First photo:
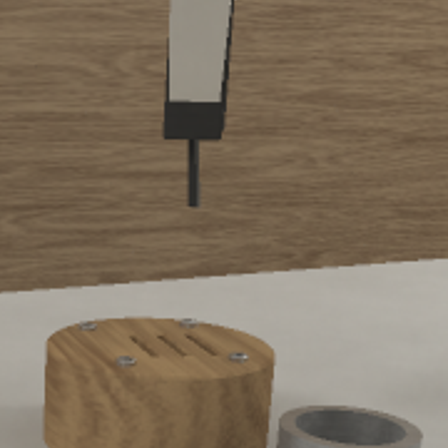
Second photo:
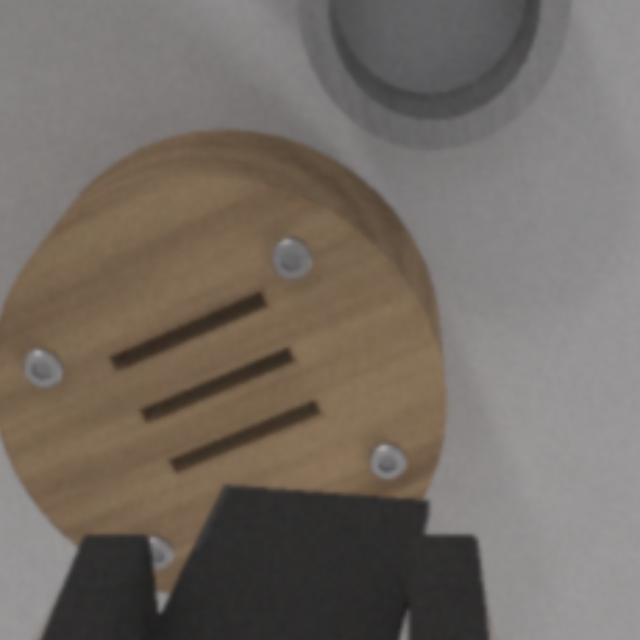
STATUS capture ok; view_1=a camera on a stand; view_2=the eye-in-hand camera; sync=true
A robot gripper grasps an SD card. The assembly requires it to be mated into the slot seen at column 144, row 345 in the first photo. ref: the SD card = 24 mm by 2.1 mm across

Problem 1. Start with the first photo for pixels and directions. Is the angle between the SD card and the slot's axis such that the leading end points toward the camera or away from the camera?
toward

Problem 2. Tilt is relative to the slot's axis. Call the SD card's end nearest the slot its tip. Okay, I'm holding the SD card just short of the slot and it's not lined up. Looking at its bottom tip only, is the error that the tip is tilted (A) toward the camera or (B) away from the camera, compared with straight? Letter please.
A

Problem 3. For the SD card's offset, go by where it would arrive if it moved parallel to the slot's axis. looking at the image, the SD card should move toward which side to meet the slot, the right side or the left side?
the left side

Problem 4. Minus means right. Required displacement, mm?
11.3 mm

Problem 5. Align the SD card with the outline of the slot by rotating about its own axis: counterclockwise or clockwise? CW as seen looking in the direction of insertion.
counterclockwise

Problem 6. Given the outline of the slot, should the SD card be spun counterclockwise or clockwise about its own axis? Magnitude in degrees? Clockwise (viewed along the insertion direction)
counterclockwise, 23°

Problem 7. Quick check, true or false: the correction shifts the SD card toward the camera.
False

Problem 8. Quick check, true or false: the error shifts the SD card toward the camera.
True

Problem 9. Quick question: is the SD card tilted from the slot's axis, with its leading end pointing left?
no

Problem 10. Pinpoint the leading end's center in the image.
(194,207)

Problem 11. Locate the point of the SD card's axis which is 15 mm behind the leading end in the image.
(193,150)

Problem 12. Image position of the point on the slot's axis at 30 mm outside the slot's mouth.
(150,244)

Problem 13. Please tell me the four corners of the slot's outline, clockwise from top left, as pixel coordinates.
(127,335), (135,335), (162,356), (153,357)

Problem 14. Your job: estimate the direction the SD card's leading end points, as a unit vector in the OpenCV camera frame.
[0.03, 0.99, 0.12]

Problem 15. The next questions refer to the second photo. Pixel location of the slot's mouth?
(243,439)

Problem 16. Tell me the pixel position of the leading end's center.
(326,498)

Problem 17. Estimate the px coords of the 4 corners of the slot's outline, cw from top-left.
(167,461), (314,401), (321,415), (175,475)

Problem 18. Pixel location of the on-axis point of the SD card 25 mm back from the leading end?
(278,630)

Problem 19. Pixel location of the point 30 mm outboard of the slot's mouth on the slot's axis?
(221,536)

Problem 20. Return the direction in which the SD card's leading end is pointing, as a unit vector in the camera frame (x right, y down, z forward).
[0.15, -0.61, 0.78]

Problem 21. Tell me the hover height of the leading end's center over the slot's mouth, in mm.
43.2 mm

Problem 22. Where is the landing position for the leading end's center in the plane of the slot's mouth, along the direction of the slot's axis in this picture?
(338,360)

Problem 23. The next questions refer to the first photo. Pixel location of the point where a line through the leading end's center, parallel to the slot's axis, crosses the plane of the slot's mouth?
(183,361)

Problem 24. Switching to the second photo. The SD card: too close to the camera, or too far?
Too close

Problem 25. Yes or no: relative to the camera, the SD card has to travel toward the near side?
No
